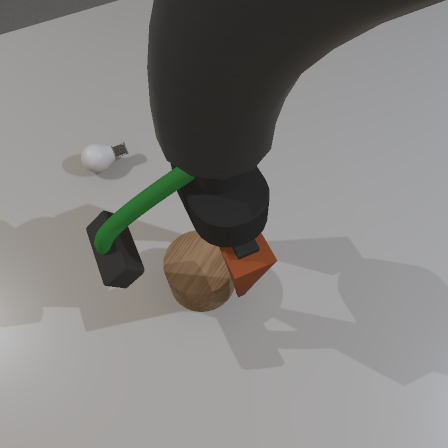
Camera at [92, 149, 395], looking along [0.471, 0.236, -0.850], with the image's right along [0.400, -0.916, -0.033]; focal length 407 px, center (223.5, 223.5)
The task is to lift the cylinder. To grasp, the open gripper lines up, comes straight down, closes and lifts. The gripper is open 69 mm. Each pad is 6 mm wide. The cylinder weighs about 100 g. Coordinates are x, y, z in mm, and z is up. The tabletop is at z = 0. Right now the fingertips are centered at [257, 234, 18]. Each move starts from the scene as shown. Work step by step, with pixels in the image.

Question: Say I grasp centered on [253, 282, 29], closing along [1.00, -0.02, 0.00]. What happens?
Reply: Open fingertips: [163, 273] and [195, 219]
Their height above the table: 29 mm
Way in: a finger hits the cylinder at [163, 267].
Answer: A finger hits the cylinder on the way in.

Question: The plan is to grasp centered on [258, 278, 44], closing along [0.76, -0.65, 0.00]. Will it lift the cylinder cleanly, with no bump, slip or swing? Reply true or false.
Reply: Open fingertips: [151, 249] and [215, 222]
Their height above the table: 44 mm
Way in: clear.
The fingers overlap it by 2 mm from their tips.
They meet a corner or a slope.
That's too steep for friction to hold.
Answer: false
